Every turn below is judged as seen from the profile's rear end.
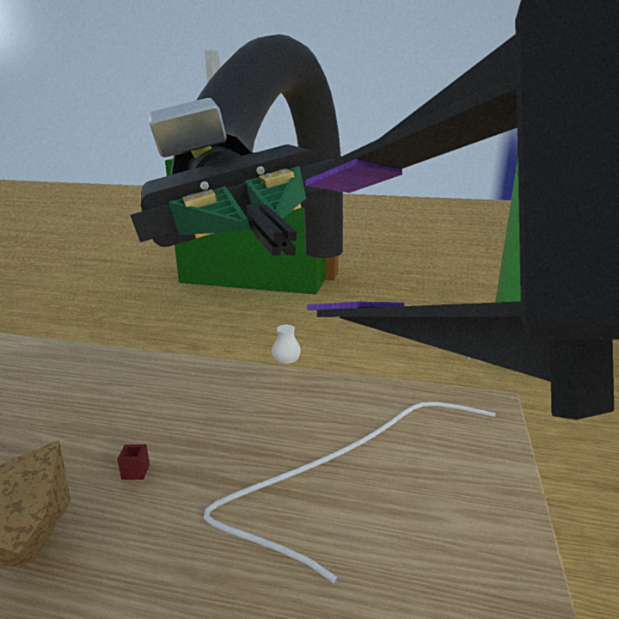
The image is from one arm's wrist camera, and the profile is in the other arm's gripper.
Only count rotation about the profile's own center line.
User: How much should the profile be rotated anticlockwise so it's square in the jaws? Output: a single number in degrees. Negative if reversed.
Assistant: -17
